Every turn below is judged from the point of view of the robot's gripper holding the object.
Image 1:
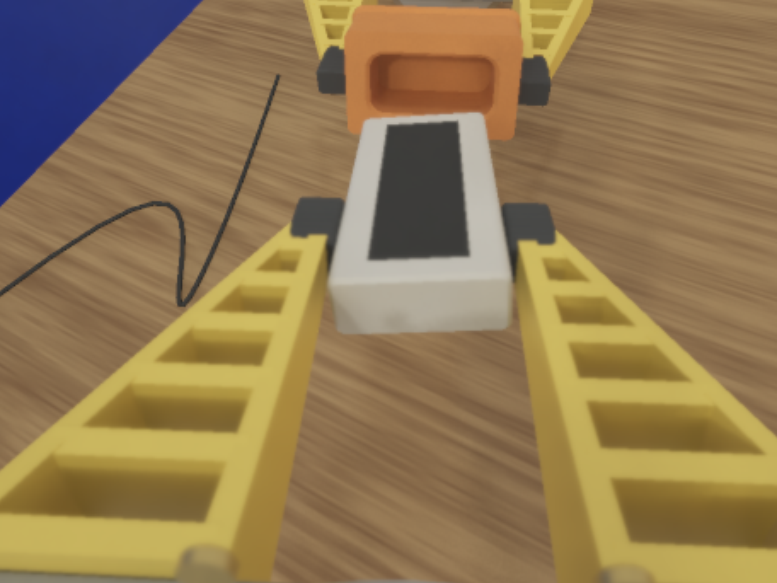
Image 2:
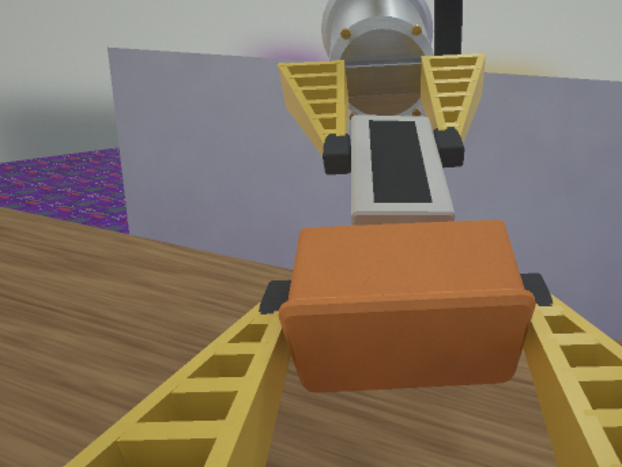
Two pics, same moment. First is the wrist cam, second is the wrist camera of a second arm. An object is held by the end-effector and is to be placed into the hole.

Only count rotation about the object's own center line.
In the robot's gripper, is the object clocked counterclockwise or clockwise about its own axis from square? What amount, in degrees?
5° counterclockwise
